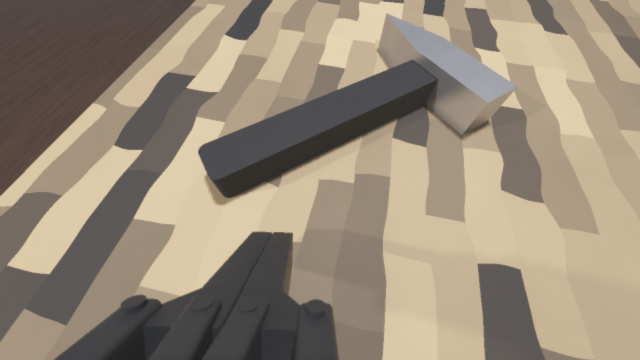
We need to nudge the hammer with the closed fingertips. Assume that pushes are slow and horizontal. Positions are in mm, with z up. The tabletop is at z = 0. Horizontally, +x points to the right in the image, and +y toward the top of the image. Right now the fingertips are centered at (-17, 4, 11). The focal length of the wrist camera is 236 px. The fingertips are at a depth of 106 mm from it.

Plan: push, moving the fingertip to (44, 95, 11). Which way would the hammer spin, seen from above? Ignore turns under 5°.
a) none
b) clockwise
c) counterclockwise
b

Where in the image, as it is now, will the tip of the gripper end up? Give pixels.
(381, 105)
